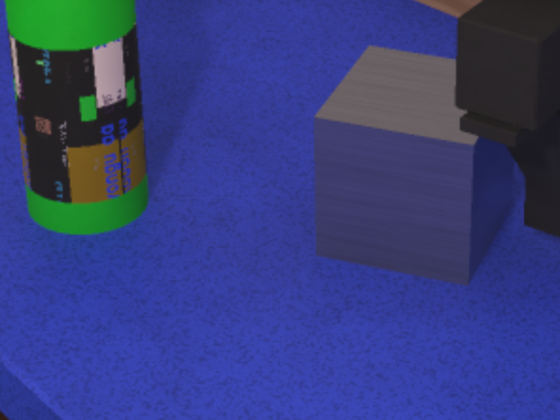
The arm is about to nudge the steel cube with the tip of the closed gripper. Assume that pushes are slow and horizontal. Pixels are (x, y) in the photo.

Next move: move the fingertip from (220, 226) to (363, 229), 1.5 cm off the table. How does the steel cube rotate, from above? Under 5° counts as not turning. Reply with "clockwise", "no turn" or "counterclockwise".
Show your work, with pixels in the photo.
In the photo, it goes mostly right.
The center of mass is at (417, 162). Projected to the push's height, it's at (416, 198).
The push's line passes below the center of mass.
Pushing right, below the center of mass, turns it counterclockwise.
Answer: counterclockwise
